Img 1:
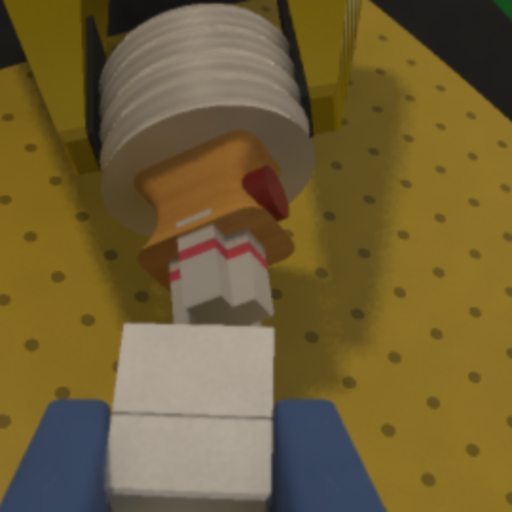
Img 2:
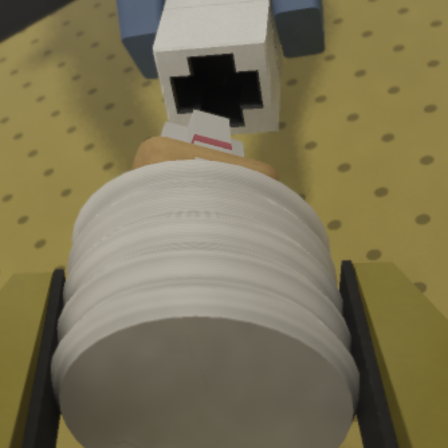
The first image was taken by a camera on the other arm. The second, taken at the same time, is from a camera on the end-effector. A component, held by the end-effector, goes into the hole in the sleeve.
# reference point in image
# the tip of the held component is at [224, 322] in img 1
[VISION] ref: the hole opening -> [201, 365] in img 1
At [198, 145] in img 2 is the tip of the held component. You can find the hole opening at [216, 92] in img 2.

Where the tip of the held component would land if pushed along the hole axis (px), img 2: [204, 110]
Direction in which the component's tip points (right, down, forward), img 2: [-0.01, -0.54, 0.84]
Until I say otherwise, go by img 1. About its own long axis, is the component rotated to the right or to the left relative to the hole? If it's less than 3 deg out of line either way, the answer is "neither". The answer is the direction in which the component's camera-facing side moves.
Left
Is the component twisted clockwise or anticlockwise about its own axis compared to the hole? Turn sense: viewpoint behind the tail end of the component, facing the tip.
Clockwise
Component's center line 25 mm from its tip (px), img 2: [201, 240]
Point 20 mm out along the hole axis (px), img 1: [209, 253]
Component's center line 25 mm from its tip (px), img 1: [209, 191]
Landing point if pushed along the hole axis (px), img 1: [221, 379]
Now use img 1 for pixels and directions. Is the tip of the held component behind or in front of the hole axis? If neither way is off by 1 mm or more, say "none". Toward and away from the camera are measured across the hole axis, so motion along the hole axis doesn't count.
Behind
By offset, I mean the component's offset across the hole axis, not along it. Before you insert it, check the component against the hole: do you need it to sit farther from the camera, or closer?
Closer
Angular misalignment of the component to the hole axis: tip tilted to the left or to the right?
Right
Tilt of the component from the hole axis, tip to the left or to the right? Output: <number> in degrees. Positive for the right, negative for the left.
8
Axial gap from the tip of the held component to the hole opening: 1.00 cm
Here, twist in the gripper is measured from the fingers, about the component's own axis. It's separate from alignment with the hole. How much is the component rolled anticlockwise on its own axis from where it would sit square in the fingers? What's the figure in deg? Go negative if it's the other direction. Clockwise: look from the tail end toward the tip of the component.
-20
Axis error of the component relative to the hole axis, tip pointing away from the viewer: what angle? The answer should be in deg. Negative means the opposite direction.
4
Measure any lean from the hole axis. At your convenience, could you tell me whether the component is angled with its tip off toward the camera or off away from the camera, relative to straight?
Away
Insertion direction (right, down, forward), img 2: [0.12, -0.62, 0.78]
